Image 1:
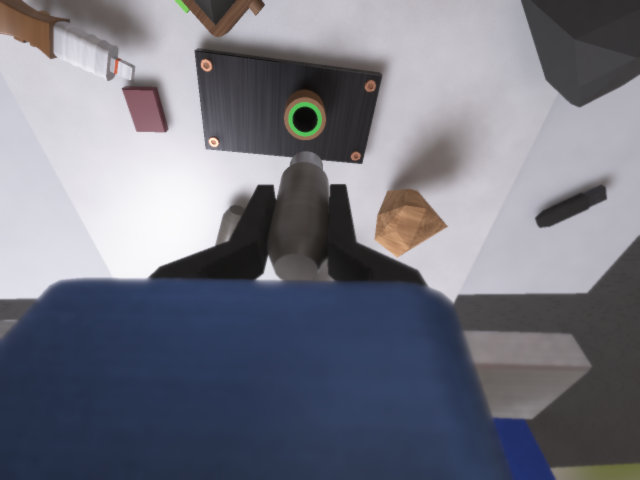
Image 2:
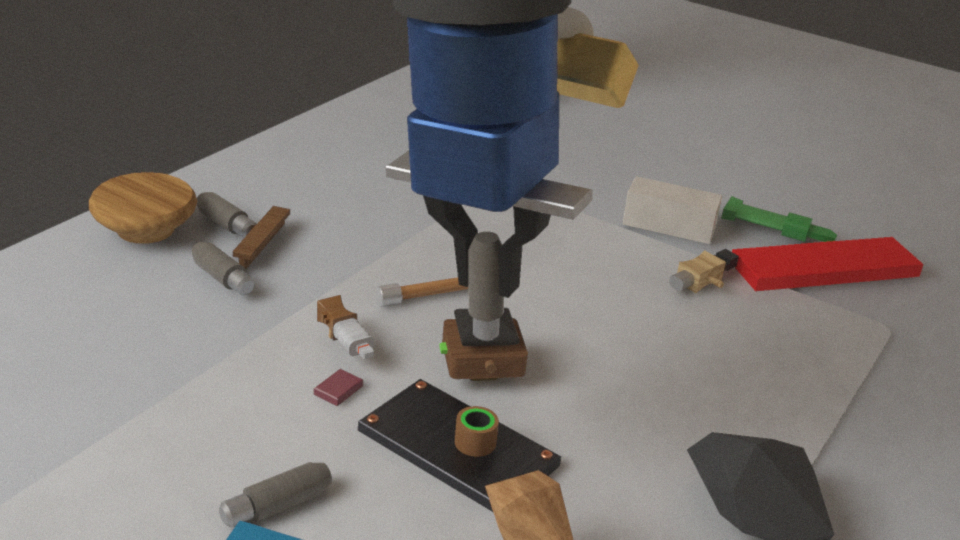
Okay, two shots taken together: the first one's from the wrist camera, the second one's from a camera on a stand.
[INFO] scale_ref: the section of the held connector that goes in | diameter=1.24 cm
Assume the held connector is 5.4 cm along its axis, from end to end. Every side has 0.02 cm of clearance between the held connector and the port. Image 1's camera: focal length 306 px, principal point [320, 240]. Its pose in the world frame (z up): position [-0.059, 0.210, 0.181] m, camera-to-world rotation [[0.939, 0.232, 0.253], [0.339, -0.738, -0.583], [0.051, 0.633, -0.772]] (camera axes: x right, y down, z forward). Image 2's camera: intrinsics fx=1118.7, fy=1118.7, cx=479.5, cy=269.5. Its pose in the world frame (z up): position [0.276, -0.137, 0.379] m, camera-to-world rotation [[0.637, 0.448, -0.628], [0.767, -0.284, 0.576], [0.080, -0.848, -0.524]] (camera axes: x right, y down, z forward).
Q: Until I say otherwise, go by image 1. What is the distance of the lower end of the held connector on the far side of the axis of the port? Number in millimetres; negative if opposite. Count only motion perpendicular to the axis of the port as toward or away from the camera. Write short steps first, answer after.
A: Image 1: tip at [306, 164], port at [305, 119]
Image 2: tip at [486, 335], port at [477, 419]
Let g be the gap along the axis, d the offset away from image 1's camera, and s the offset to the right in image 1
s ≈ -0.1 mm
In image 1 it looks 15.7 mm out along the axis: 0.31 g + 0.95 d = 15.7
In image 2 it looks 39.7 mm out along the axis: 0.78 g - 0.57 d - 0.28 s = 39.7
Solving: g = 50.8 mm, d = -0.1 mm
Answer: -0.1

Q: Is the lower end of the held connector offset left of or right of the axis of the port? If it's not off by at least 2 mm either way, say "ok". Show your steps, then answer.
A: Tip at [306, 164], port at [305, 119]
Gap along the axis ≈ 51.1 mm
Pushed straight in, it lands at [304, 119]
Its miss has a component of 0.2 px left
Scale that way ≈ 1.98 px/mm
Offset = 0.2 / 1.98 = 0.1 mm
Answer: ok

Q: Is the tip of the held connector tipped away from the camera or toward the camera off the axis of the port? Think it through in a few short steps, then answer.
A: If it were straight, the held connector would be seen about 25° from end-on
It's seen about 28° from end-on
Its tail end leans 28 - 25 = 3° away from the camera, so its tip points toward the camera
Answer: Toward

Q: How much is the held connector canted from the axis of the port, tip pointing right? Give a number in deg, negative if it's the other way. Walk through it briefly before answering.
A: Tip at [306, 164]
50 mm back along its center line: [297, 258]
If it were straight, that would be at [310, 253]
The difference has a component of 13.6 px left
At about 3.99 px/mm, that's 13.6 / 3.99 = 3.4 mm
Its tail end leans asin(3.4 / 50) = 4° that way, so its tip points right
Answer: +4

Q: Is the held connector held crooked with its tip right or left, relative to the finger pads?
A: Left

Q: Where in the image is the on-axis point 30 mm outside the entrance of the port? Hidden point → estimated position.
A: [306, 142]

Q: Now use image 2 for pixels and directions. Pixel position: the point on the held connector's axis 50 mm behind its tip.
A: [486, 244]

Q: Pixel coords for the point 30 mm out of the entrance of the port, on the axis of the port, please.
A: [482, 371]

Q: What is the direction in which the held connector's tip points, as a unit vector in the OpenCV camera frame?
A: [0.00, 0.85, 0.52]

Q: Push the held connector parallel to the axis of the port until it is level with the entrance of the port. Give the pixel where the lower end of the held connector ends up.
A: [477, 419]
